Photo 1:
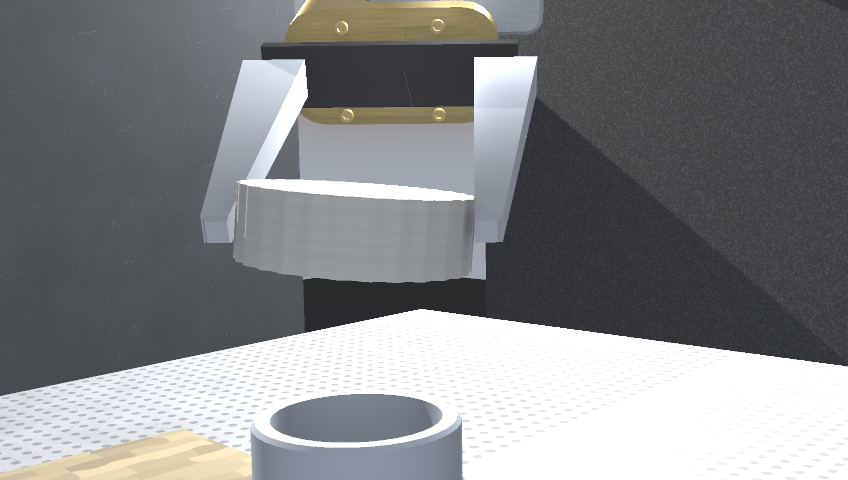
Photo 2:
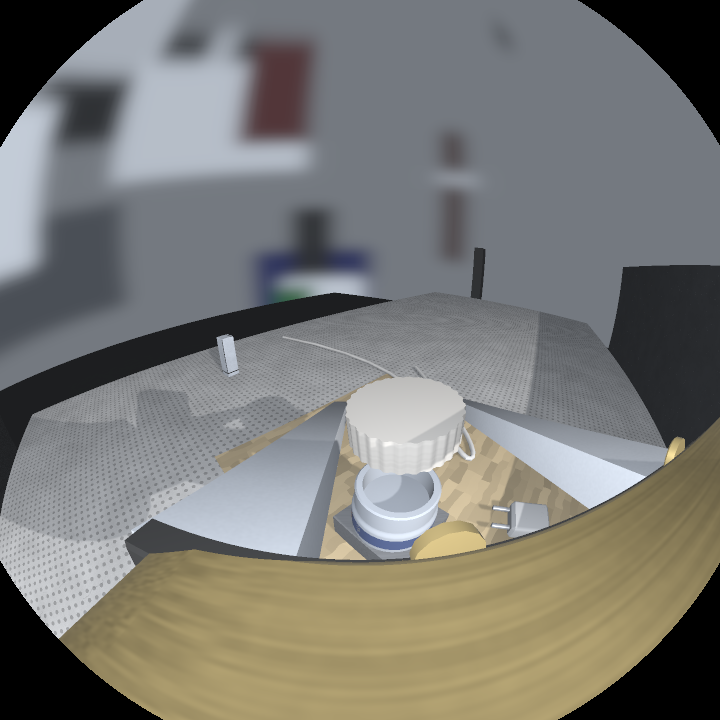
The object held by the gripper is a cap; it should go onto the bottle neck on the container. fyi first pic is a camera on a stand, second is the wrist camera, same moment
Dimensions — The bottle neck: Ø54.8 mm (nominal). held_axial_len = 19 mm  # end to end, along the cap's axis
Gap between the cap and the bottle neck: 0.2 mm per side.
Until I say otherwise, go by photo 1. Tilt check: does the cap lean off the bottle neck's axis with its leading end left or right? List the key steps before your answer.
Leading end at (353, 262)
10 mm back along its center line: (355, 223)
If it were straight, that would be at (352, 223)
The difference has a component of 3.5 px right
At about 3.95 px/mm, that's 3.5 / 3.95 = 0.9 mm
Its tail end leans asin(0.9 / 10) = 5° that way, so its leading end points left
Final answer: left

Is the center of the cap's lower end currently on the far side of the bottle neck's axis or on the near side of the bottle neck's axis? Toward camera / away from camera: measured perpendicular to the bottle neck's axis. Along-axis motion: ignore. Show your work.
Photo 1: leading end at (353, 262), bottle neck at (356, 416)
Photo 2: leading end at (405, 433), bottle neck at (398, 483)
Let g be the gap along the axis, d the offset away from photo 1's camera, and s the offset to the right in photo 1
s ≈ 0.1 mm
In photo 1 it looks 38.4 mm out along the axis: 0.96 g + 0.27 d = 38.4
In photo 2 it looks 27.2 mm out along the axis: 0.65 g - 0.71 d - 0.27 s = 27.2
Solving: g = 40.4 mm, d = -1.4 mm
Final answer: near side

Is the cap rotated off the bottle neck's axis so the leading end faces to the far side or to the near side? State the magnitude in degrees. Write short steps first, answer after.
If it were straight, the cap would be seen about 83° from end-on
It's seen about 82° from end-on
Its tail end leans 83 - 82 = 1° to the near side, so its leading end points to the far side
Final answer: far side, 1 degree
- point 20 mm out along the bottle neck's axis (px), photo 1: (354, 340)
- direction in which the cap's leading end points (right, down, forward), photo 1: [-0.07, 0.99, 0.11]
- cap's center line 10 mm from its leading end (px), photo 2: (405, 418)
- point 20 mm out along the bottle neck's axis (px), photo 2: (402, 461)
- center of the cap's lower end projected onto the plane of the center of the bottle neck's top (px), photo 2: (397, 481)
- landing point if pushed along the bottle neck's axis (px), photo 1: (357, 417)

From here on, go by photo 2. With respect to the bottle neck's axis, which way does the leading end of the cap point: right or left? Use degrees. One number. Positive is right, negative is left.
+5

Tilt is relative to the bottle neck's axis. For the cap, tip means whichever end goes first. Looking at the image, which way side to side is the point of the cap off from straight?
Right
